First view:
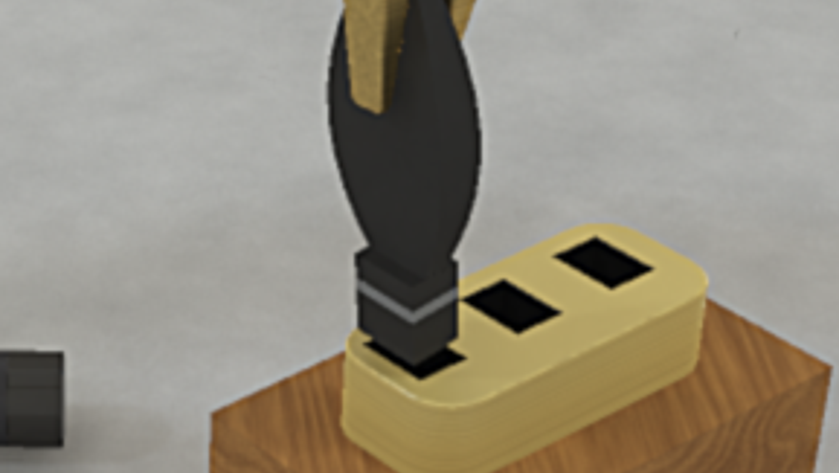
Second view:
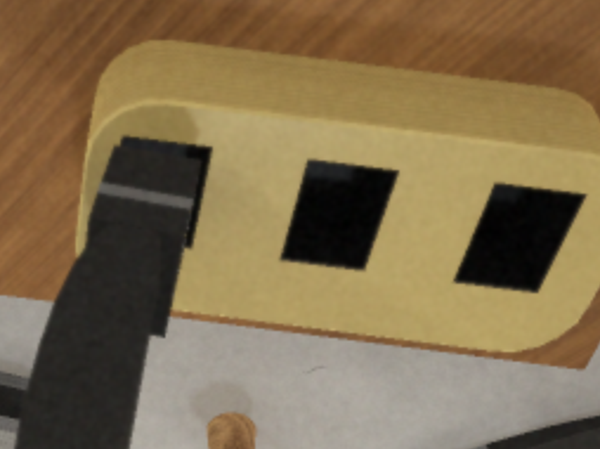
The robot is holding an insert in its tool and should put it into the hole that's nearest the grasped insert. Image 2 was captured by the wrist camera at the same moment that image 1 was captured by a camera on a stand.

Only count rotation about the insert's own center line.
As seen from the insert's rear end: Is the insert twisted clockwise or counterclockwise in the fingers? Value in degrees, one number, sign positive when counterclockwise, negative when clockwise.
-5
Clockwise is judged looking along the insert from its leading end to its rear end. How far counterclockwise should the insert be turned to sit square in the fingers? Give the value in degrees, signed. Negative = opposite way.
-5
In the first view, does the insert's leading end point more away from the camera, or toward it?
away
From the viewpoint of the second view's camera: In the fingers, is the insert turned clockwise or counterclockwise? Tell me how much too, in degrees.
5° clockwise
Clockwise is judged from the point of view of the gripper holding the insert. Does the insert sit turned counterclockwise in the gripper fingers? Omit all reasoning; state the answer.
no
